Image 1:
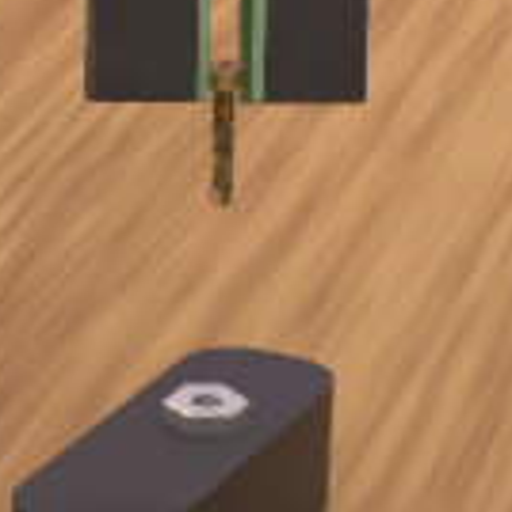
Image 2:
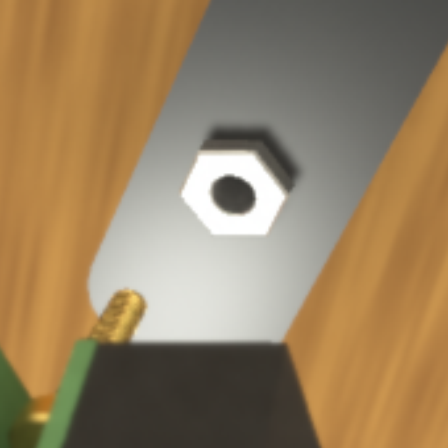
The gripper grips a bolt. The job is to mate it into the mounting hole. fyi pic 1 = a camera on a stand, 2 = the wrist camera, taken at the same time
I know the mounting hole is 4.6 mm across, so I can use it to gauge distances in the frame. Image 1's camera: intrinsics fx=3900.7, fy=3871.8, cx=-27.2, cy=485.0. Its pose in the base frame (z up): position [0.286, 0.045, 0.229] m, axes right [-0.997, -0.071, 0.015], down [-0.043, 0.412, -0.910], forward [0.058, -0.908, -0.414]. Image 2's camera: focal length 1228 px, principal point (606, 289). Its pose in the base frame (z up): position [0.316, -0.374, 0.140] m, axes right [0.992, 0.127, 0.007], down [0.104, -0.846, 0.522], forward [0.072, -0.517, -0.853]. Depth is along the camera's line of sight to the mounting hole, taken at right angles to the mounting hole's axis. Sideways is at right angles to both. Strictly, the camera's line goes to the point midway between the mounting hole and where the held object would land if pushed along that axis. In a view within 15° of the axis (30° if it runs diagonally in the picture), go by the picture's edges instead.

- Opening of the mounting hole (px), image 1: (206, 399)
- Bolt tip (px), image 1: (221, 203)
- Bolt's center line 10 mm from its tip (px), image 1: (223, 130)
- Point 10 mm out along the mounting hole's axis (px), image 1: (209, 330)
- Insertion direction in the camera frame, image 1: [-0.02, 0.91, 0.41]
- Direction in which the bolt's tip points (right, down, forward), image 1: [0.01, 0.91, 0.41]
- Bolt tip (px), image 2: (129, 303)
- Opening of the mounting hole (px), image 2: (233, 195)
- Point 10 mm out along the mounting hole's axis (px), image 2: (207, 241)
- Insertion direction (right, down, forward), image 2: [-0.01, -0.52, 0.85]
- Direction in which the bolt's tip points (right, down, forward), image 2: [-0.03, -0.53, 0.85]
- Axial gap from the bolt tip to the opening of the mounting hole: 30.2 mm
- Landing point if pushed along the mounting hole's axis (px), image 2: (223, 148)
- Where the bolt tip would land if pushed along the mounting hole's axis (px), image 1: (212, 415)
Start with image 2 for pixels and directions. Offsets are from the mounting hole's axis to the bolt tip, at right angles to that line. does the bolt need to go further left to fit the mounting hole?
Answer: no
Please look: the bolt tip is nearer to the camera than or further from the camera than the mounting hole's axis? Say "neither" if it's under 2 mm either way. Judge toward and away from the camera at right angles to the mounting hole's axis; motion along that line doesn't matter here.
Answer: Nearer
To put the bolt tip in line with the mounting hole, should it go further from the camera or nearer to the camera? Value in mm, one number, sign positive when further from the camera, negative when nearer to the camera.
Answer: 4.5
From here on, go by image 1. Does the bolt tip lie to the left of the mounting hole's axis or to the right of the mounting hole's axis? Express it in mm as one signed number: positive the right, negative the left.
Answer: 0.8
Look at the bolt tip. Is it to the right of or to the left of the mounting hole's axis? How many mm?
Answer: Right, 0.8 mm
